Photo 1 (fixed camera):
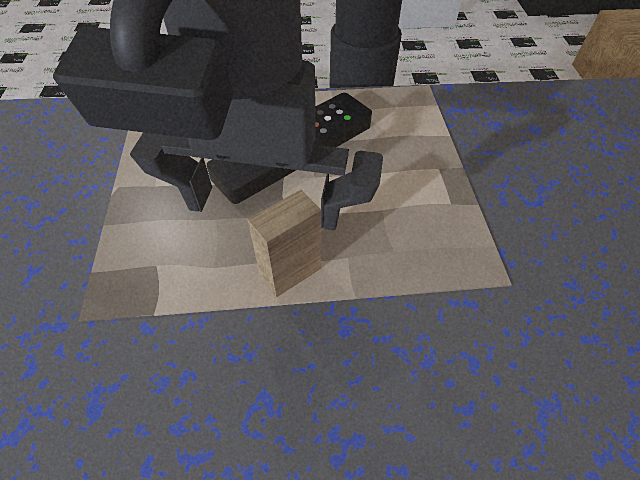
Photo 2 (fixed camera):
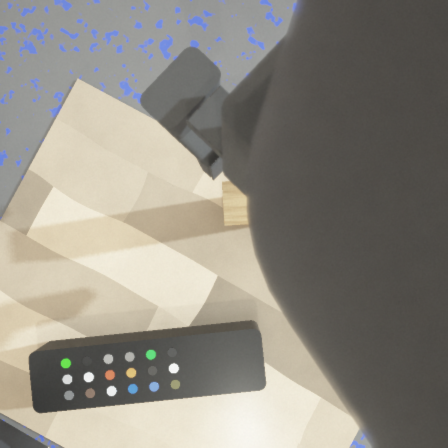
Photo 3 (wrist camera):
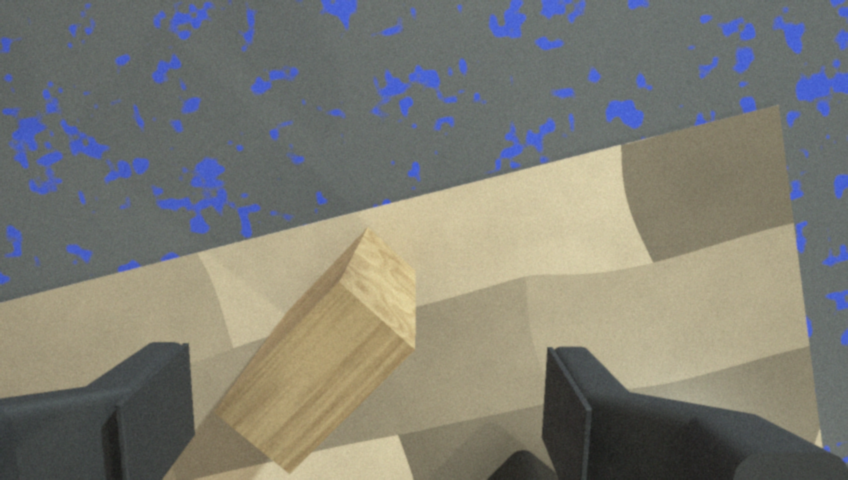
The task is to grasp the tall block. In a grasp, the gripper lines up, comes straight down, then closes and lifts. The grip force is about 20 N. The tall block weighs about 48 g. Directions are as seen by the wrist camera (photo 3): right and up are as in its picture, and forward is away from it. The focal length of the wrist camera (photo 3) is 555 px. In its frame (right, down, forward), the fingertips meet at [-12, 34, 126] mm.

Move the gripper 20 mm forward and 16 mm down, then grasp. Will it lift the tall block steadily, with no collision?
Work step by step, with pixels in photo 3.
Open fingertips: [223, 430] and [526, 432]
Their height above the table: 63 mm
Way in: clear.
The fingers overlap it by 12 mm from their tips.
They meet a corner or a slope.
That's too steep for friction to hold.
Answer: No

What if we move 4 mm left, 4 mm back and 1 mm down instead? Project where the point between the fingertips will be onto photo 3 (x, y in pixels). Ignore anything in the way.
[350, 402]

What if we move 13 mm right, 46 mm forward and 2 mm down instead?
[424, 356]

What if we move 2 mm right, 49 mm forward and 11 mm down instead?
[391, 382]

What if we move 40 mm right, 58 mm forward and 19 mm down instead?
[506, 401]
